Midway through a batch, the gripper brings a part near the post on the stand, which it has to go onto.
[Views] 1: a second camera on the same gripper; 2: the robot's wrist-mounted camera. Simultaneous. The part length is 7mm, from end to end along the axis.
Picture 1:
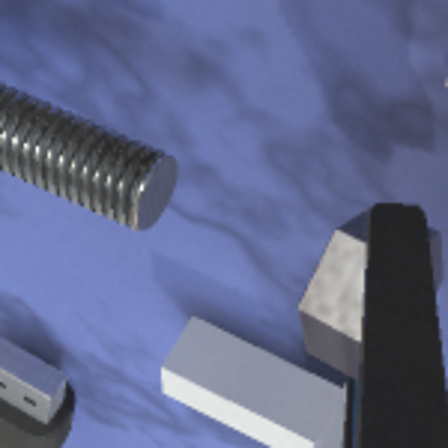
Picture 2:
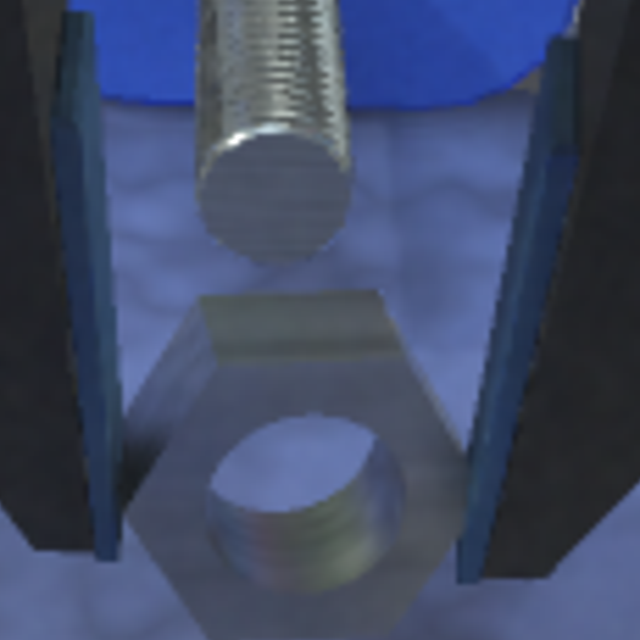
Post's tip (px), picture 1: (158, 194)
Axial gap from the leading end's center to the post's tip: 19.1 mm
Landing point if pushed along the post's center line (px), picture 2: (273, 199)
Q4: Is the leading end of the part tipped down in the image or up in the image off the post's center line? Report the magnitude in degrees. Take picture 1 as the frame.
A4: Up, 3.8°
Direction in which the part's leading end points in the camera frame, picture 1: [-0.84, -0.35, 0.42]
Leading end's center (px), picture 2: (281, 427)
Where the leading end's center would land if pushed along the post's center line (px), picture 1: (158, 195)
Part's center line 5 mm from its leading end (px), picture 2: (299, 485)
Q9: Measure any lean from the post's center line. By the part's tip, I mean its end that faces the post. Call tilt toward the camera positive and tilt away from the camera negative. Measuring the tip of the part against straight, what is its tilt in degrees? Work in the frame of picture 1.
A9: -9.6°
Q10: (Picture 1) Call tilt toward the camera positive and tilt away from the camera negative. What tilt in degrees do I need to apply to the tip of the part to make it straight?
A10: +9.6°
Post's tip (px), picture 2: (275, 199)
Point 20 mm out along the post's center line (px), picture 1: (350, 278)
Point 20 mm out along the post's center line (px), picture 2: (283, 440)
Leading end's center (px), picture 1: (340, 275)
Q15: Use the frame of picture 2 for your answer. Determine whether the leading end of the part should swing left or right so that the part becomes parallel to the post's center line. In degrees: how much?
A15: Right, 7.3°
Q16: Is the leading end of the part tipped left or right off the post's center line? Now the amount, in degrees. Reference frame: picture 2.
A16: Left, 7.3°
